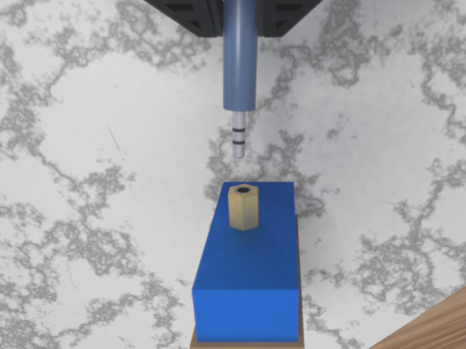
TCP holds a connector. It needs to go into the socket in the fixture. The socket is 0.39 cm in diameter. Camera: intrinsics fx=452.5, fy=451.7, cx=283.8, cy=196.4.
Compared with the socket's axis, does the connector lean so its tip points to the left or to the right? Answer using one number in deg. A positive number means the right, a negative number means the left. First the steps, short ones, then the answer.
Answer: Tip at x=238, y=157
30 mm back along its center line: x=240, y=45
If it were straight, that would be at x=233, y=46
The difference has a component of 7.1 px to the right
At about 3.95 px/mm, that's 7.1 / 3.95 = 1.8 mm
Its rear end leans asin(1.8 / 30) = 3° that way, so its tip points to the left
Answer: -3
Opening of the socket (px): x=243, y=190
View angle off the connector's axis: 71 deg
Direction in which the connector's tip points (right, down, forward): [-0.06, 0.91, 0.40]
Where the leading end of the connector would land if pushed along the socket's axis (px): x=240, y=192
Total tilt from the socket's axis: 4 deg
